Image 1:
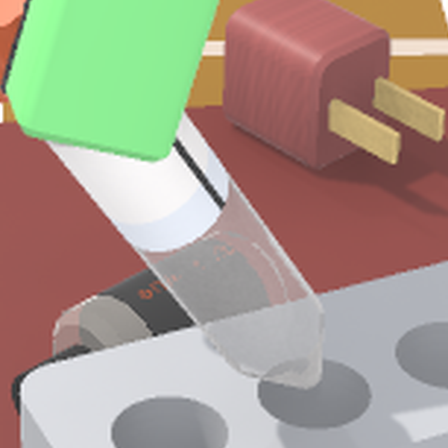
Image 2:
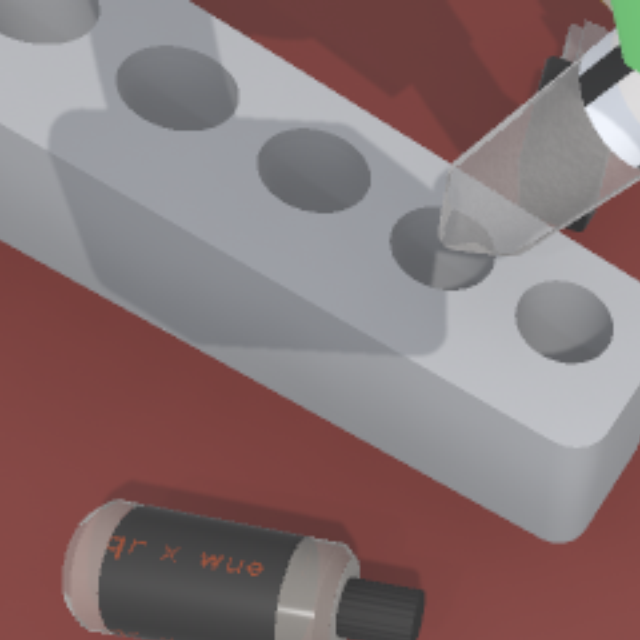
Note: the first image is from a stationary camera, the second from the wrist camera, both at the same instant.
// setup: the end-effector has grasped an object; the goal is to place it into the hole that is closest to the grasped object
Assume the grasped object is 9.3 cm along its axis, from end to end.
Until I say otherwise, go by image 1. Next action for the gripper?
Tilt the object's rear end 23.2° right and 22.8° to the far side, pivoting on its lower end. Shift the object 1 mm right and 1 mm to the far side. Then guide it straight in.
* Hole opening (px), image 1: [314, 392]
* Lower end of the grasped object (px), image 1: [308, 376]
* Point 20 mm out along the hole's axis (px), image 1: [321, 277]
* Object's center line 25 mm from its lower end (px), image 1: [239, 286]
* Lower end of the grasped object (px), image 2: [449, 237]
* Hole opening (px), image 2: [443, 248]
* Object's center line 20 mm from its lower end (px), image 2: [517, 189]
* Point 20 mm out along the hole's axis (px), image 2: [435, 155]
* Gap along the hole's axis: 3 mm
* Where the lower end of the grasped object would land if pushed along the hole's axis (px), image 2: [450, 251]
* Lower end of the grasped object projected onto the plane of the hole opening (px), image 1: [307, 395]

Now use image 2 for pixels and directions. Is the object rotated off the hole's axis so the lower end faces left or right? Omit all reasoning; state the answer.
Left

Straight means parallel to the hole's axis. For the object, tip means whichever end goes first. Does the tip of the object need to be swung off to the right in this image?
Yes.
